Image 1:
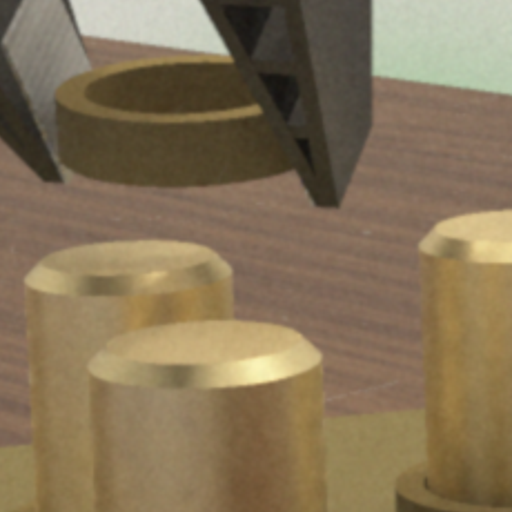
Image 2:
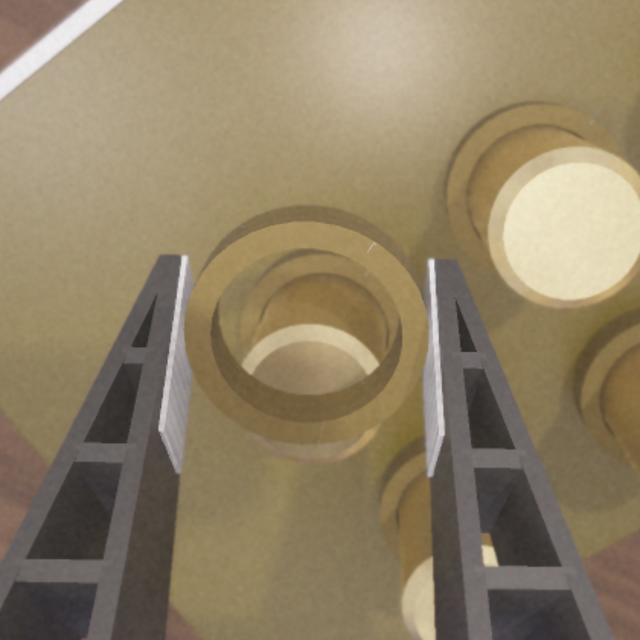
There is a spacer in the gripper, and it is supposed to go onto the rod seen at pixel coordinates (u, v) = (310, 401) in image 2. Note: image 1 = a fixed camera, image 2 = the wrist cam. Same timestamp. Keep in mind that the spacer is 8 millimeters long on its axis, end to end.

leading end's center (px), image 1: (191, 151)
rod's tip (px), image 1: (127, 257)
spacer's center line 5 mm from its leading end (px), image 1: (189, 111)
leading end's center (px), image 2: (308, 315)
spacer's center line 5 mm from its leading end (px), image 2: (307, 330)
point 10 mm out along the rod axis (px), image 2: (304, 429)
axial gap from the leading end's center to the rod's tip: 10 mm
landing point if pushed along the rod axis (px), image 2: (314, 295)
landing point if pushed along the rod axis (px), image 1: (195, 229)

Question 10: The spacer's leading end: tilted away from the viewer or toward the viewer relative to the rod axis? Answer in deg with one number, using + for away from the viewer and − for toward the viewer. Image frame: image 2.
-5

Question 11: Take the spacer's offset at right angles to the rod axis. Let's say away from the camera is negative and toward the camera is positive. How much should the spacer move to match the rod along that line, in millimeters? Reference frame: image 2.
-17 mm

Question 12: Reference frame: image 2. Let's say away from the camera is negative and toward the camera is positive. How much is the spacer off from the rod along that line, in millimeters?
+17 mm

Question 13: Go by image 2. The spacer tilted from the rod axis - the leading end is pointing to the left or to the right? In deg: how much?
left, 4 degrees

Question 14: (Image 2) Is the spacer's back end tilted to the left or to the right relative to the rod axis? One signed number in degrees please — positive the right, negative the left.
4

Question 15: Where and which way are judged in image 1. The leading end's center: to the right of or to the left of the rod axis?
right

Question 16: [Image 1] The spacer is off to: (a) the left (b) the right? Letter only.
b
